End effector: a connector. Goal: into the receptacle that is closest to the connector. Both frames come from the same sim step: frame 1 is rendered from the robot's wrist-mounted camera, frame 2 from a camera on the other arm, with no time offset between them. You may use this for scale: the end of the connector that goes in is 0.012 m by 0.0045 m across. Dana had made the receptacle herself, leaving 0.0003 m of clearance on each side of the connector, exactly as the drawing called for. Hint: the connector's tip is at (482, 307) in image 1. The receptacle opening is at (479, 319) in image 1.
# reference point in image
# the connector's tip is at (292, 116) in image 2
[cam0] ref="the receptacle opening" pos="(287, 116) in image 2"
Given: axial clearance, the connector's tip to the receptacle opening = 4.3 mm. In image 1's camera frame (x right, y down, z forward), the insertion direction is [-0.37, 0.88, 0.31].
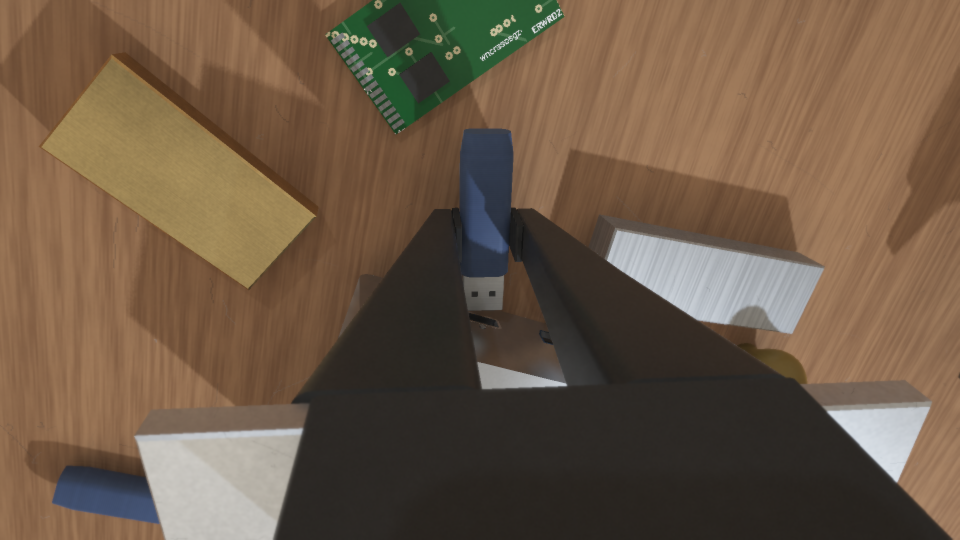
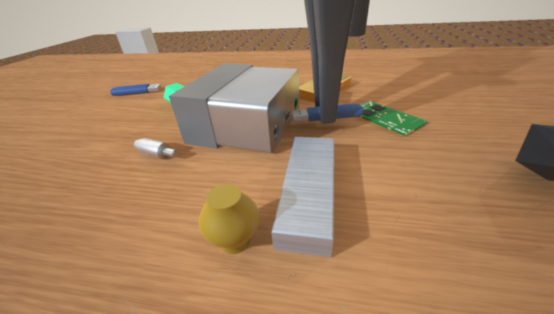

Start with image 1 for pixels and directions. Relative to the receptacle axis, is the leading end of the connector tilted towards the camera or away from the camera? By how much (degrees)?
9° away
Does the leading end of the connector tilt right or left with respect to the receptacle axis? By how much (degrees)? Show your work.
Leading end at (482, 307)
50 mm back along its center line: (487, 142)
If it were straight, that would be at (549, 152)
The difference has a component of 59.6 px left
At about 3.67 px/mm, that's 59.6 / 3.67 = 16.2 mm
Its rear end leans asin(16.2 / 50) = 19° that way, so its leading end points right
Answer: 19° right
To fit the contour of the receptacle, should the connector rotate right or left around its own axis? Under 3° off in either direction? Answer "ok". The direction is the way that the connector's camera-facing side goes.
right
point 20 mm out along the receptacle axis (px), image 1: (503, 261)
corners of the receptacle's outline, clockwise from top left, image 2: (289, 110), (289, 116), (284, 123), (284, 117)
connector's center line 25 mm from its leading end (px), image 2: (324, 113)
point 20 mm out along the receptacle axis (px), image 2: (311, 119)
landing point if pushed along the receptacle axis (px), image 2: (287, 115)
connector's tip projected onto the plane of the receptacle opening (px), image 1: (477, 319)
